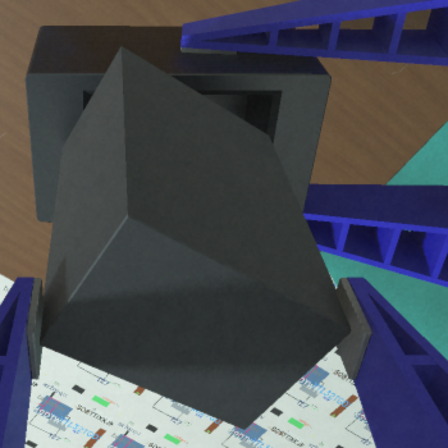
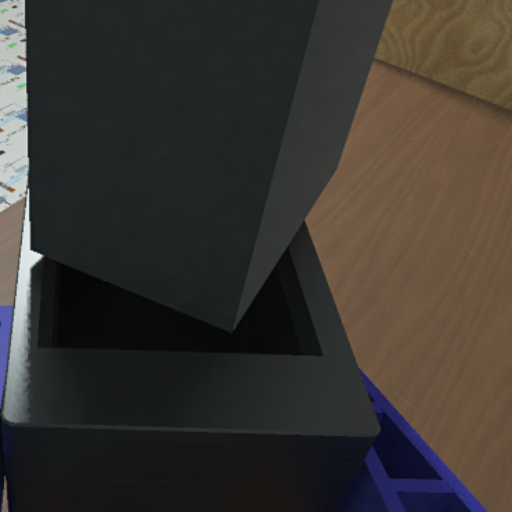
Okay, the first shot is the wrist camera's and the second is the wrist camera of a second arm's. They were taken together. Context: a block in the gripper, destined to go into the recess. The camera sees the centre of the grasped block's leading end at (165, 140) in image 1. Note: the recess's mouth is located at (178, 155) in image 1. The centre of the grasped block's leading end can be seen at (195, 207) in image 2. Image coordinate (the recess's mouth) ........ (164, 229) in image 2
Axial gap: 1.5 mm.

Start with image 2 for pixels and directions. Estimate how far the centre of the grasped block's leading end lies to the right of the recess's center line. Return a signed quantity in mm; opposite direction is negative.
+4.5
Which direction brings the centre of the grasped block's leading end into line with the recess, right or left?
left
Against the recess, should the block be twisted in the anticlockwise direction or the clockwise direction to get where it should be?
anticlockwise
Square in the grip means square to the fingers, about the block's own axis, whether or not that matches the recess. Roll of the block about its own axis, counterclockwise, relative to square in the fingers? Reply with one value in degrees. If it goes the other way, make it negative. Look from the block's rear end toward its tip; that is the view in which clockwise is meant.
-30
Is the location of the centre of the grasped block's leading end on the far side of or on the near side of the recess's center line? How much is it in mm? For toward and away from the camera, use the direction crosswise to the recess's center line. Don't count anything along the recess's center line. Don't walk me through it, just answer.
5.3 mm to the far side
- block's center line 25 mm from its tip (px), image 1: (171, 181)
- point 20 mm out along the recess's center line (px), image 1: (183, 187)
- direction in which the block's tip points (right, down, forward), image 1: [-0.01, -0.63, 0.78]
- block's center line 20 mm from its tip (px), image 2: (214, 98)
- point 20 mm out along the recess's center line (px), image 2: (180, 120)
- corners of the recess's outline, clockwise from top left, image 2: (62, 144), (247, 150), (306, 345), (51, 337)
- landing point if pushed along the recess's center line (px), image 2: (193, 215)
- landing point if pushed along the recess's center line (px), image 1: (164, 138)
